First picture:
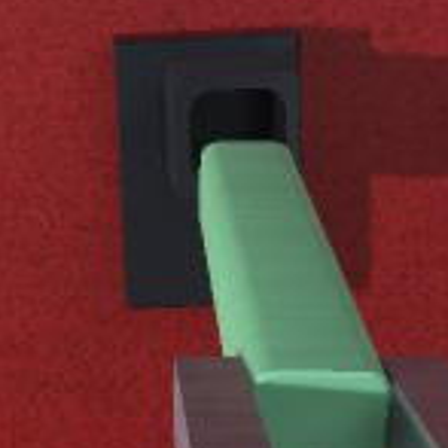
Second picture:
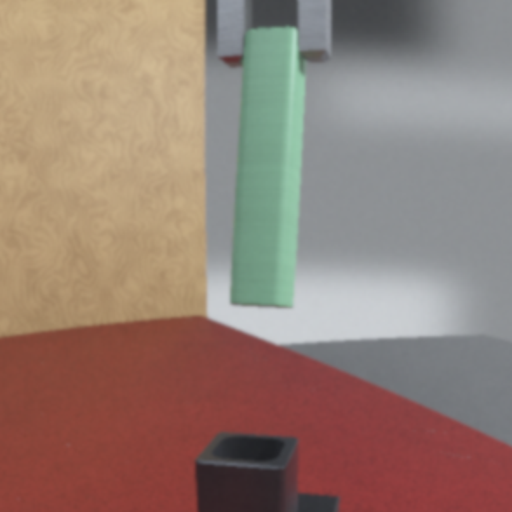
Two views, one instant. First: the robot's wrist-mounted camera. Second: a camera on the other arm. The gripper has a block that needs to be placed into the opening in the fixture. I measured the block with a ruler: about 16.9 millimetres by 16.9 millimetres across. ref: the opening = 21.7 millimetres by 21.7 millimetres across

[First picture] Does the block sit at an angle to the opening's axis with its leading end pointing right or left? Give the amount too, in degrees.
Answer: right, 1°
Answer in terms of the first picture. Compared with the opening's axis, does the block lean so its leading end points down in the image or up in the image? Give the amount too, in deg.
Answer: up, 8°
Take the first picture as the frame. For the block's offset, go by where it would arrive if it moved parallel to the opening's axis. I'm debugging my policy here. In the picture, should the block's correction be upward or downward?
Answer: Upward
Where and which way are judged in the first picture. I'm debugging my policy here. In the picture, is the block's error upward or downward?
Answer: Downward
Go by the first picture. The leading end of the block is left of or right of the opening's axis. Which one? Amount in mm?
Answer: left, 4.1 mm
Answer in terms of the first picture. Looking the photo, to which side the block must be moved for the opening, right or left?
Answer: Right
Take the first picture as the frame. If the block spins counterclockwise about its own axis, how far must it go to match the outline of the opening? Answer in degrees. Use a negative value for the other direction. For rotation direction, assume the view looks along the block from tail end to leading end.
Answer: 3
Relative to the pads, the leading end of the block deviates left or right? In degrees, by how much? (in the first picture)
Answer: right, 1°
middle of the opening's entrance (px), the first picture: (238, 137)
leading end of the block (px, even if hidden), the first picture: (244, 184)
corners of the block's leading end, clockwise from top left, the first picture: (203, 143), (289, 144), (284, 223), (201, 223)
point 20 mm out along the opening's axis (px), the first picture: (249, 152)
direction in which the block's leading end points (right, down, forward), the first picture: [0.02, -0.39, 0.92]
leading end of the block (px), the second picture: (261, 306)
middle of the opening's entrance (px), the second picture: (248, 448)
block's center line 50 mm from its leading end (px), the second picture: (270, 147)
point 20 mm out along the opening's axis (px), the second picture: (248, 387)
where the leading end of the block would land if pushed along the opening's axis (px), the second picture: (262, 447)
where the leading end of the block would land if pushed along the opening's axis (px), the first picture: (219, 144)
